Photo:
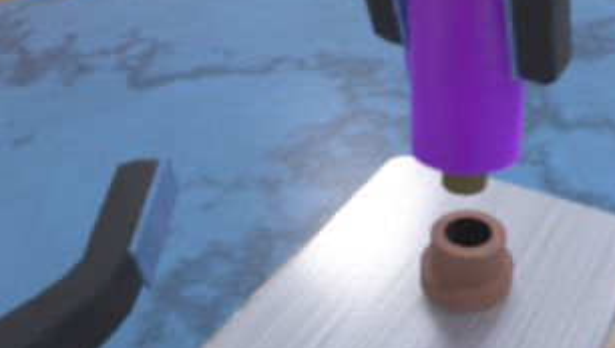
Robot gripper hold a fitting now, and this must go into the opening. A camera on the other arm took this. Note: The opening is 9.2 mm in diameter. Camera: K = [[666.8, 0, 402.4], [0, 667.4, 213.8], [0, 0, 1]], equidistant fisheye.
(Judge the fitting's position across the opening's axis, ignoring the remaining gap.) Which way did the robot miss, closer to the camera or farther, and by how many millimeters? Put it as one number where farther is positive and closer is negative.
-1.7 mm
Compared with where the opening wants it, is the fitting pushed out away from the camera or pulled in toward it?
Pulled in
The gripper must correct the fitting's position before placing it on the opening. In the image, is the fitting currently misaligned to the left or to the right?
To the left
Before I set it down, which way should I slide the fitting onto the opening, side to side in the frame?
Right
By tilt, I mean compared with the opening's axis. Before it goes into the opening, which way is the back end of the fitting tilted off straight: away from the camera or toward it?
The back end is tilted 8° away from the camera.
